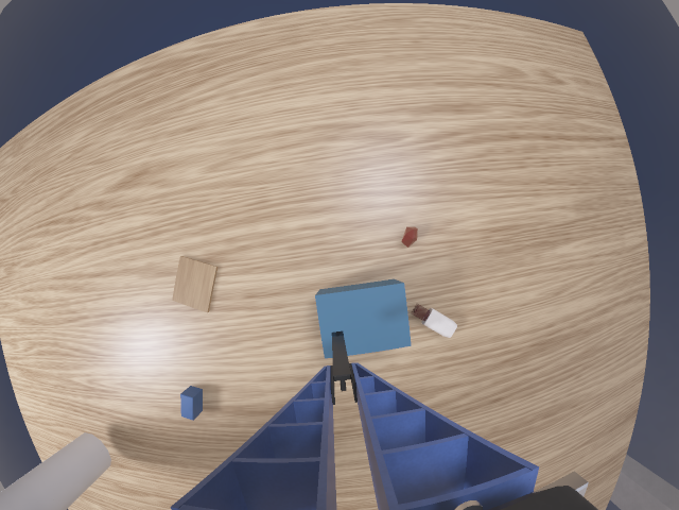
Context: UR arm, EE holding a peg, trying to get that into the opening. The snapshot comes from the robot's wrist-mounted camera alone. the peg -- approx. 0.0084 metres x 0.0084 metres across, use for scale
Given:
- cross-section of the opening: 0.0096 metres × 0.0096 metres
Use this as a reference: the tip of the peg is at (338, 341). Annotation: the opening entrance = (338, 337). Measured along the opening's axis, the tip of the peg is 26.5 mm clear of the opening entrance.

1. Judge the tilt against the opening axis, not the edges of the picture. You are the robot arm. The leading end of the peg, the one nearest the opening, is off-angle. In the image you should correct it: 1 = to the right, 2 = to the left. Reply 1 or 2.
1

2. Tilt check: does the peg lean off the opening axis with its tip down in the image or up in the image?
Down

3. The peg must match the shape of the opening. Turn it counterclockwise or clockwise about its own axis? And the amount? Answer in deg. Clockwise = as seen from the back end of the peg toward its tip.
Counterclockwise, 2°

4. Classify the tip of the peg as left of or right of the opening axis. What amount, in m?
Right, 0.001 m

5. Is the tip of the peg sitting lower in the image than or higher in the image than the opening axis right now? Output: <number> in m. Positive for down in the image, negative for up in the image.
-0.004

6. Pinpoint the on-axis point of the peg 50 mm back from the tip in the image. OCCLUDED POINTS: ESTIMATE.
(340, 362)

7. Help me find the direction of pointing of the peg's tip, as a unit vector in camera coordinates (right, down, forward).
[-0.03, 0.04, 1.00]

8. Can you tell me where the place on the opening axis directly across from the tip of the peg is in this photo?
(337, 346)

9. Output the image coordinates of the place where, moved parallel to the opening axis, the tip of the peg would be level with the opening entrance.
(338, 332)

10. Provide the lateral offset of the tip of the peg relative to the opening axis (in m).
0.004 m
